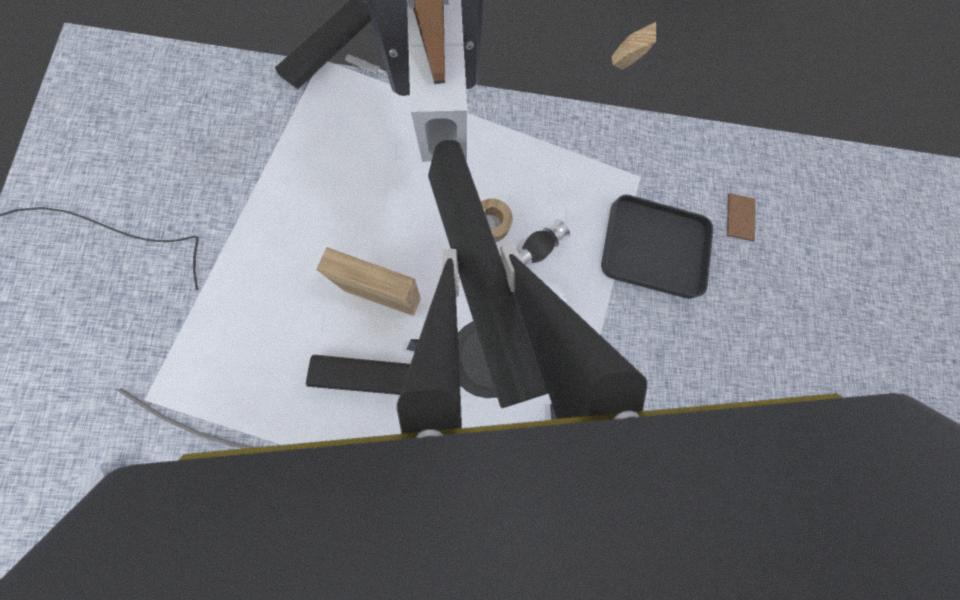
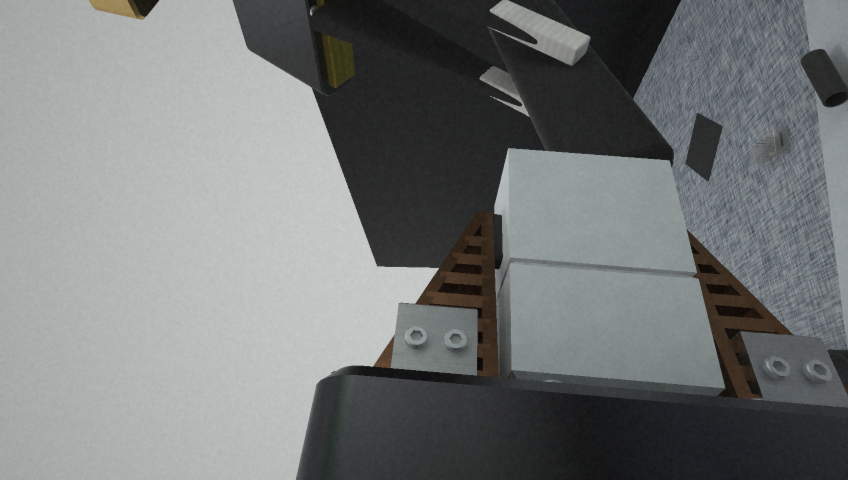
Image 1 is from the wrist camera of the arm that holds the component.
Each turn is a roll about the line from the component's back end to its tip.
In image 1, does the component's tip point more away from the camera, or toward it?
Away
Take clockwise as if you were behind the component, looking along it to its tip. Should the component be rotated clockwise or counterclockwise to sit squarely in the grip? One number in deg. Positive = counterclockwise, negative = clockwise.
+17.4
